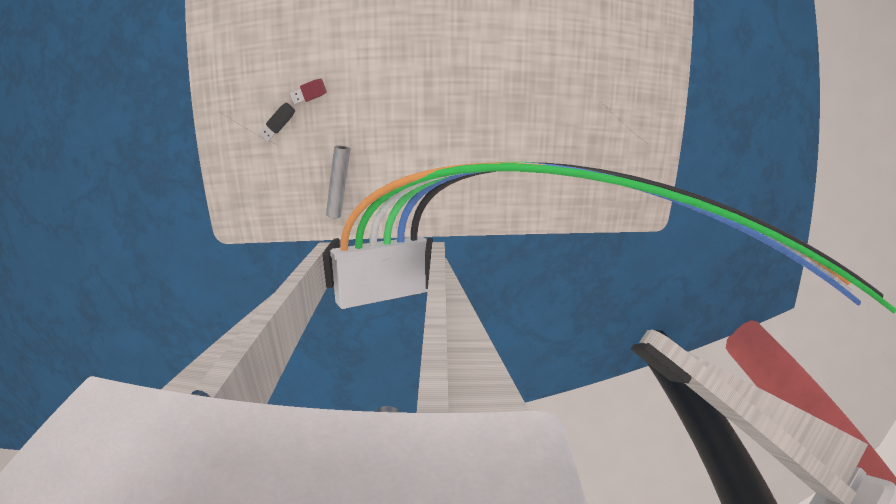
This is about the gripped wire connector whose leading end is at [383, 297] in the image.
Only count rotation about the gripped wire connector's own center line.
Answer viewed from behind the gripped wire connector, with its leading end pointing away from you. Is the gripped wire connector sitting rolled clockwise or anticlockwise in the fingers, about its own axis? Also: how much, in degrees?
anticlockwise, 30°
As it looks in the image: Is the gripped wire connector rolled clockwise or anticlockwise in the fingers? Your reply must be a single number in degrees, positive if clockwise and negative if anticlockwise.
-30
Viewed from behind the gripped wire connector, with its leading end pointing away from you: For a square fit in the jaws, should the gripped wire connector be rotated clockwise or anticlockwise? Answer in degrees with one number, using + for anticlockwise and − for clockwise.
-30
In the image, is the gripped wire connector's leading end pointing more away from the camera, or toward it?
away
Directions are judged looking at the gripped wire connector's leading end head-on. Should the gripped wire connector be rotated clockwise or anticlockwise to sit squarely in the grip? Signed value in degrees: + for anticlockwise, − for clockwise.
30
